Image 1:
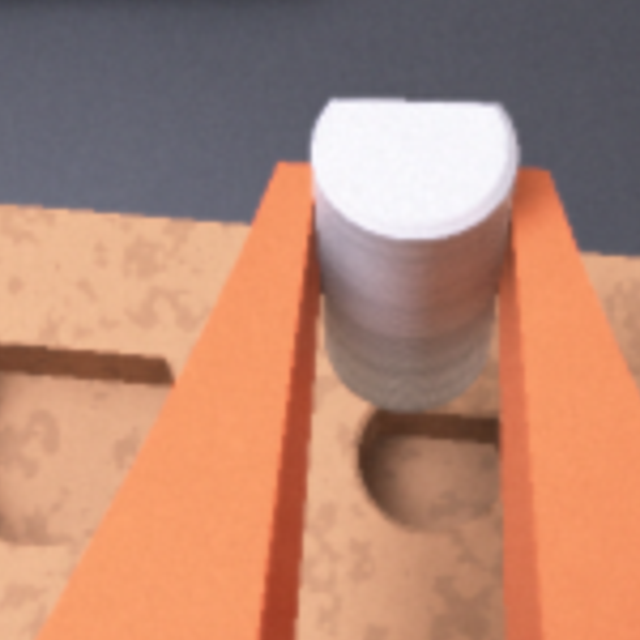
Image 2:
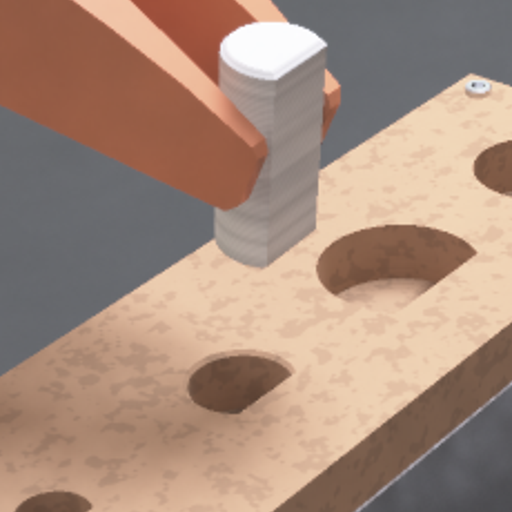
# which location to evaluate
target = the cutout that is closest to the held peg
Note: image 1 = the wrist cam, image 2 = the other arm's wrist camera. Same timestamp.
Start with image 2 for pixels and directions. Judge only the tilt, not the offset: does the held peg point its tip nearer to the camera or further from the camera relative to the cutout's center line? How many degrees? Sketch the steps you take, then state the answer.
Tip at [266, 242]
30 mm back along its center line: [274, 62]
If it were straight, that would be at [256, 55]
The difference has a component of 6.9 px nearer to the camera
At about 3.25 px/mm, that's 6.9 / 3.25 = 2.1 mm
Its rear end leans asin(2.1 / 30) = 4° that way, so its tip points further from the camera
Answer: 4 degrees further
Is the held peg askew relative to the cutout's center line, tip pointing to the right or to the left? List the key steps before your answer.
Tip at [266, 242]
30 mm back along its center line: [274, 62]
If it were straight, that would be at [256, 55]
The difference has a component of 17.6 px to the right
At about 7.32 px/mm, that's 17.6 / 7.32 = 2.4 mm
Its rear end leans asin(2.4 / 30) = 5° that way, so its tip points to the left
Answer: Left
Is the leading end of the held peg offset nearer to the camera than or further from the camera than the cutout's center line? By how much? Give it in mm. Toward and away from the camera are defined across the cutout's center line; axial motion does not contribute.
0.1 mm further
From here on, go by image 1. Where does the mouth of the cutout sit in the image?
[434, 454]
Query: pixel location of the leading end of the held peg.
[407, 339]
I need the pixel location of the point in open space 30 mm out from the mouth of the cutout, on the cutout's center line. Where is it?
[442, 359]
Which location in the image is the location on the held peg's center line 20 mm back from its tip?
[411, 229]
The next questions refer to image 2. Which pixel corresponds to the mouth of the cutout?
[240, 380]
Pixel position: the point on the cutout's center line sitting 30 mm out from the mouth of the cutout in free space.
[229, 208]
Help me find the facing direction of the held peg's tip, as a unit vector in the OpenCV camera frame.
[-0.10, 0.78, 0.61]
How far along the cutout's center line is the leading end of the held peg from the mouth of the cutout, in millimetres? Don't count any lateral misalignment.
23.9 mm
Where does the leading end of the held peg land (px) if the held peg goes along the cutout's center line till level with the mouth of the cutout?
[273, 378]
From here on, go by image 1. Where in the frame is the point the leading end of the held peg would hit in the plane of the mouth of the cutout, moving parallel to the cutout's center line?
[405, 416]
